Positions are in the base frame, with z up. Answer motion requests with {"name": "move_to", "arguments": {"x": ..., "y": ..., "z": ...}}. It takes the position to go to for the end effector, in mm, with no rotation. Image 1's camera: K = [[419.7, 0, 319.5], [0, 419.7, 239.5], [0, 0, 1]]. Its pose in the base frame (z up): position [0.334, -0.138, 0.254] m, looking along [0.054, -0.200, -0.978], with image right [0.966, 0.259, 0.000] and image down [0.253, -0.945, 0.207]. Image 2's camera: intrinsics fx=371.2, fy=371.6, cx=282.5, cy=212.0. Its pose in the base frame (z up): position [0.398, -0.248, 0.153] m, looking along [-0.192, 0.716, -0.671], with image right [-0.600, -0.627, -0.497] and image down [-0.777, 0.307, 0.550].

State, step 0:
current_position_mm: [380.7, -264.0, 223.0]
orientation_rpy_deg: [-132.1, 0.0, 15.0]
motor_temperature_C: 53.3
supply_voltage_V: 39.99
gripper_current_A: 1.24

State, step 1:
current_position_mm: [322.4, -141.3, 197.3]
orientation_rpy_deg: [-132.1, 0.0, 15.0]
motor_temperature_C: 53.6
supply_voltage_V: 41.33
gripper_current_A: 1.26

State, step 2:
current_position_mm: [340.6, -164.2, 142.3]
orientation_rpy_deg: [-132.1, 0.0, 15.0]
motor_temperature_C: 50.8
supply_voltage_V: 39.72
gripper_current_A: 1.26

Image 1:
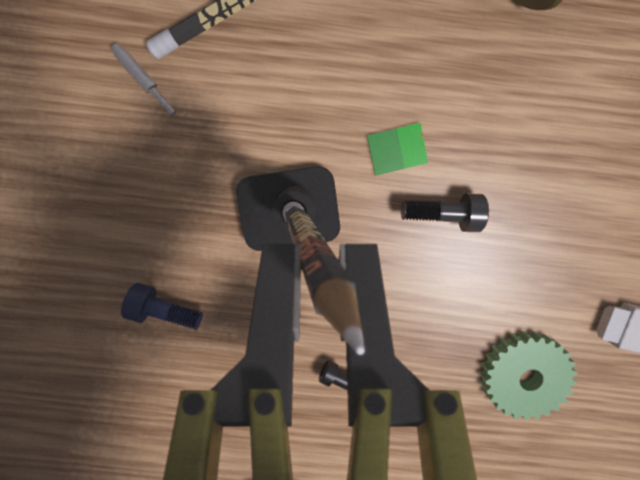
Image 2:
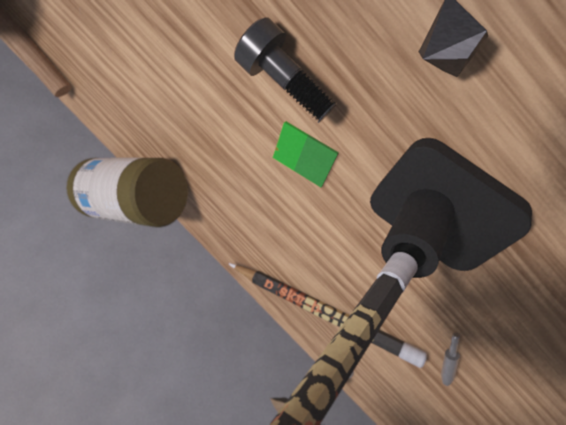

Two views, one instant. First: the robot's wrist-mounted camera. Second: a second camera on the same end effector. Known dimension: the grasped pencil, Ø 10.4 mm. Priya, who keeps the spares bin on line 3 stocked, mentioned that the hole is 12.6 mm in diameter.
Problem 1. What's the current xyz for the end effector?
[340.6, -164.2, 142.3]
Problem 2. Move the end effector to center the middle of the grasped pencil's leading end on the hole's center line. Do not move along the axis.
{"name": "move_to", "arguments": {"x": 340.7, "y": -165.0, "z": 142.3}}
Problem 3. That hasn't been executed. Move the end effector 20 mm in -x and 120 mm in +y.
{"name": "move_to", "arguments": {"x": 320.6, "y": -44.2, "z": 142.3}}
